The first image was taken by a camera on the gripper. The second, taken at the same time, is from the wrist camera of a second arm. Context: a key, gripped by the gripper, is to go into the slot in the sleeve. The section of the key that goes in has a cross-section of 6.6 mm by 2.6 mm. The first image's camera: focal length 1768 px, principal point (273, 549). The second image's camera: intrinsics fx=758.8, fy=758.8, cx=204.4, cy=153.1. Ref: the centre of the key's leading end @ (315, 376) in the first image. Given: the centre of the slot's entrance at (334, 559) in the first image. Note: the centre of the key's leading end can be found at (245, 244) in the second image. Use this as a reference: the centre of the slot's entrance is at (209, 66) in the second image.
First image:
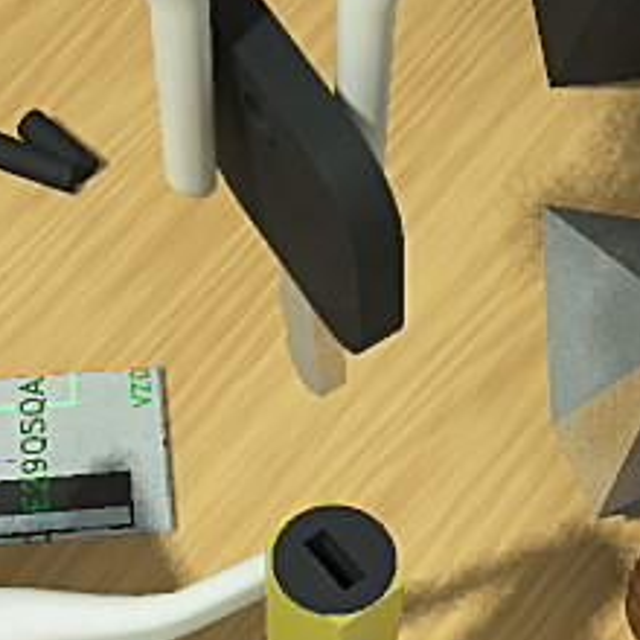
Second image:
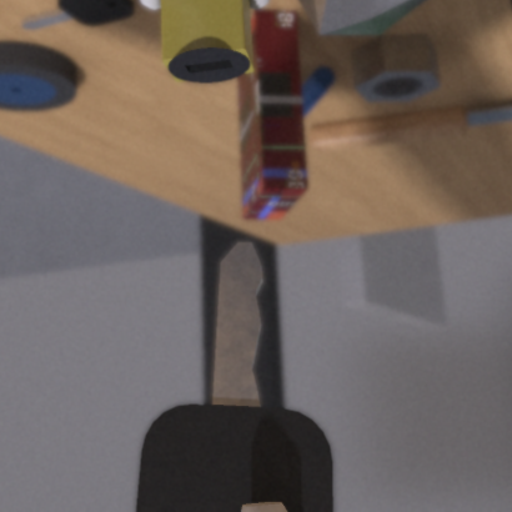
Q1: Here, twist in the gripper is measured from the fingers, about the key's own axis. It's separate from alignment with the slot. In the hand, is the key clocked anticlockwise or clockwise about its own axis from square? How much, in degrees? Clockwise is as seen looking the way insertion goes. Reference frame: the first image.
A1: anticlockwise, 31°

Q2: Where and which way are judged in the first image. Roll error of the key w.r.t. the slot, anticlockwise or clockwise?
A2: clockwise

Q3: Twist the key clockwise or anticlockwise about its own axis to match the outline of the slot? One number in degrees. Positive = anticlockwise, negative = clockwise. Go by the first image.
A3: 6

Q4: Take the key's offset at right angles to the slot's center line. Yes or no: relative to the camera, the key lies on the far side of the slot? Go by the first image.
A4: Yes

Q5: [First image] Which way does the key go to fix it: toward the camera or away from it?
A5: Toward the camera, 3.2 mm.

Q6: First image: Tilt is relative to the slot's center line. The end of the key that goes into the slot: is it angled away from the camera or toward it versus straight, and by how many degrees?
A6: Away from the camera, 8°

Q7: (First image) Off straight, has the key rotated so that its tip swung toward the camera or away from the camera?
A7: Away from the camera

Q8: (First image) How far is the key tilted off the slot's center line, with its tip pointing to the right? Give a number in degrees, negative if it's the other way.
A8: 4

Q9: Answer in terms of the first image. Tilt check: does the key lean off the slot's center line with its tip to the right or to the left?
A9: right
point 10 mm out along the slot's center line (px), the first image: (336, 510)
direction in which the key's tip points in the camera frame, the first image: [0.07, 0.34, 0.94]
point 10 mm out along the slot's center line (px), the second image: (212, 127)
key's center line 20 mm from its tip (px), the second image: (239, 393)
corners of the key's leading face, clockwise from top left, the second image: (237, 241), (252, 241), (253, 247), (239, 247)
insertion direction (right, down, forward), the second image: [-0.04, -0.95, 0.32]
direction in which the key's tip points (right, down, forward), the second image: [0.06, -0.90, 0.43]
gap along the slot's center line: 27.9 mm
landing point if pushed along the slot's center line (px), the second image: (235, 63)
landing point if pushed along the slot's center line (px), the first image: (311, 530)
